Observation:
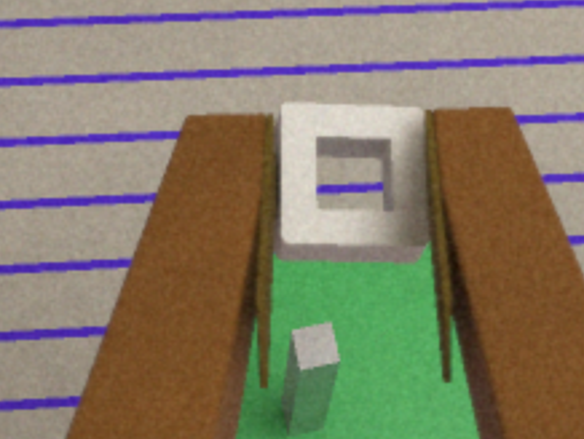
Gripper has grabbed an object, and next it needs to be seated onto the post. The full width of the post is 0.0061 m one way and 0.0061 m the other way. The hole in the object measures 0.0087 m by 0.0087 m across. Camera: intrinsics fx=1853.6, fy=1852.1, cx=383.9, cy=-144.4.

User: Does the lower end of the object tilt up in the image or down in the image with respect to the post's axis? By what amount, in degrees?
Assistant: Down, 1 degree
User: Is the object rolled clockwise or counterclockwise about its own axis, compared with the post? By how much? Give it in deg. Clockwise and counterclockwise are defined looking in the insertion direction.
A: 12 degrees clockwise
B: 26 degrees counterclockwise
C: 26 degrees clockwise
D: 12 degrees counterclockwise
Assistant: A
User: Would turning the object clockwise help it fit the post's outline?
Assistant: No.
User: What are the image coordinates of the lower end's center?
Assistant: [345, 193]
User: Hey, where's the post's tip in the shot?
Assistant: [315, 345]
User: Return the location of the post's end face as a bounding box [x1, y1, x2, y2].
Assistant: [291, 321, 340, 370]
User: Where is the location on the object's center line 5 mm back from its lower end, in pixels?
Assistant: [352, 177]
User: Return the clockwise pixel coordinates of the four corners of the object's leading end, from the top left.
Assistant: [274, 123], [413, 128], [419, 264], [274, 261]
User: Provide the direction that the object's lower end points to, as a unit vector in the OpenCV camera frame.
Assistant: [-0.17, 0.50, 0.85]
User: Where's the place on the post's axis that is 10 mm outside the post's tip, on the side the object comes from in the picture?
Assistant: [319, 327]
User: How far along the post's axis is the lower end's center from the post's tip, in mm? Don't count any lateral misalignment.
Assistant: Can't tell exactly when looking along the axis: about 63 to 92 mm. A side view would help.
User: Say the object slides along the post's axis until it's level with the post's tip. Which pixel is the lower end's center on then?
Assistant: [315, 348]
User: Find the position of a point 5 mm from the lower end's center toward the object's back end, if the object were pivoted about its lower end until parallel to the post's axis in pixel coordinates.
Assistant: [348, 178]
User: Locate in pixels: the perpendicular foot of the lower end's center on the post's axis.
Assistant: [346, 190]
